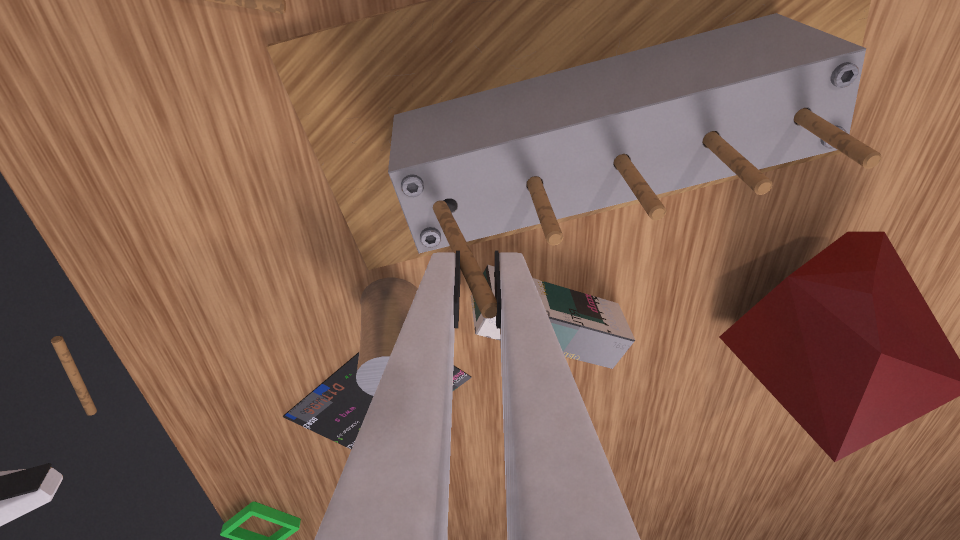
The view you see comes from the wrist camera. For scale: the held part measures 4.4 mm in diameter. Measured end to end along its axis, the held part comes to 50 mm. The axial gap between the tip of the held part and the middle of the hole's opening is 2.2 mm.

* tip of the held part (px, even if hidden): (439, 206)
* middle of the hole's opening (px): (449, 205)
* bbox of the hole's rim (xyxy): [441, 198, 457, 213]
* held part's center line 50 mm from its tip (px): (491, 311)
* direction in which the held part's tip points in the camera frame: [-0.28, -0.54, 0.80]
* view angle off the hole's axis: 30.1 degrees
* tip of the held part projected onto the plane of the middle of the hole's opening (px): (439, 202)
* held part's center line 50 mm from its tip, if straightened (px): (446, 322)

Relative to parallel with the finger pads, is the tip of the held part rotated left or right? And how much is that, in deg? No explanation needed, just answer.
left, 16.3 degrees

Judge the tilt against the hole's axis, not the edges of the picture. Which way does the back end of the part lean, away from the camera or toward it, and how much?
Toward the camera, 1.6 degrees.

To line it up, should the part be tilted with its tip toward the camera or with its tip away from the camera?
Tilt it 1.6° with its tip toward the camera.

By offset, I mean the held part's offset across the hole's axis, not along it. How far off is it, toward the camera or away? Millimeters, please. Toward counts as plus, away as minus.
+1.4 mm

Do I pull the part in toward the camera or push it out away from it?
Push it out away from the camera, 1.4 mm.
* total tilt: 11.4 degrees
